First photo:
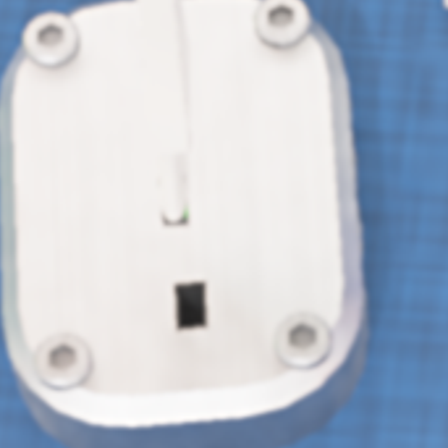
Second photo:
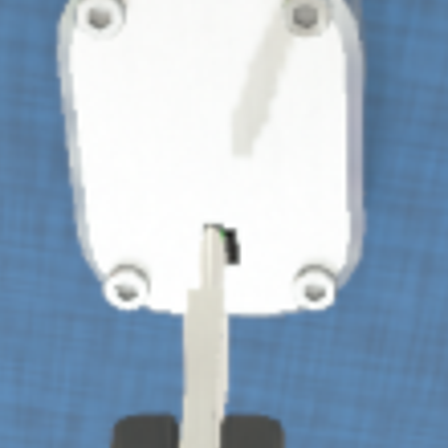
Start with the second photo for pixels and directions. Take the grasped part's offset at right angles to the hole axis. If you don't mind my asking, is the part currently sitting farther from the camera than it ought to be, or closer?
closer
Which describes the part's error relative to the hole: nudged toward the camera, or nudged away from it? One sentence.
It's nudged toward the camera.
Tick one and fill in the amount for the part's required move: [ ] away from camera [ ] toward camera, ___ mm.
Away from camera, 5.6 mm
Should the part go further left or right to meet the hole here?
right
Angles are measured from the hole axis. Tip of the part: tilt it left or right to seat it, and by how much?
Right by 3°
